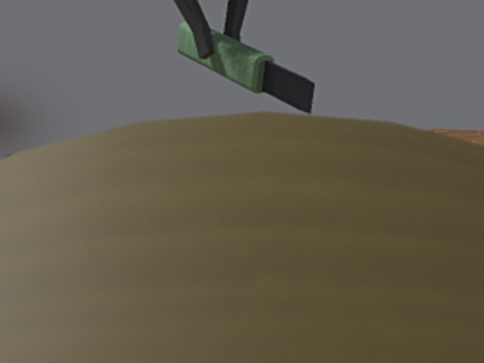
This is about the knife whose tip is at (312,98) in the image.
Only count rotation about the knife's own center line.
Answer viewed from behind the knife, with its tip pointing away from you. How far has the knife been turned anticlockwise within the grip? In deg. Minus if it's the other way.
-12
